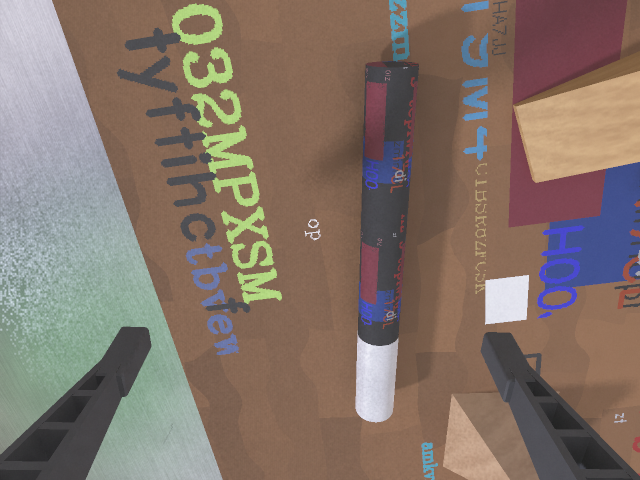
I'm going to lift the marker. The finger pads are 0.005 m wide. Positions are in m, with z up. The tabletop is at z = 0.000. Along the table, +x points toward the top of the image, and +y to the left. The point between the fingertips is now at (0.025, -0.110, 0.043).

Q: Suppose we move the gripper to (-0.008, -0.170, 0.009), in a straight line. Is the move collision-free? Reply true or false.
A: true

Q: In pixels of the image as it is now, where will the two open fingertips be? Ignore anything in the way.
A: (340, 350) and (592, 354)

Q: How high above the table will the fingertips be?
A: 0.009 m

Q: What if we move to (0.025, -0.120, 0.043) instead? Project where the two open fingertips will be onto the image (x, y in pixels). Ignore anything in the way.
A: (183, 337) and (514, 342)

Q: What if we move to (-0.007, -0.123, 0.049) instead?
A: (201, 427) and (513, 432)

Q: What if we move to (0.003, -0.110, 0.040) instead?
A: (164, 384) and (468, 388)

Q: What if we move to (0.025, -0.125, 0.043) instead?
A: (199, 337) and (530, 342)

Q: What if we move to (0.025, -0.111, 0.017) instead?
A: (177, 290) and (461, 294)

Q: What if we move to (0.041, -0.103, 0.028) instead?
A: (134, 265) and (451, 270)

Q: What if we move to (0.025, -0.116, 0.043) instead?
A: (169, 337) and (500, 342)
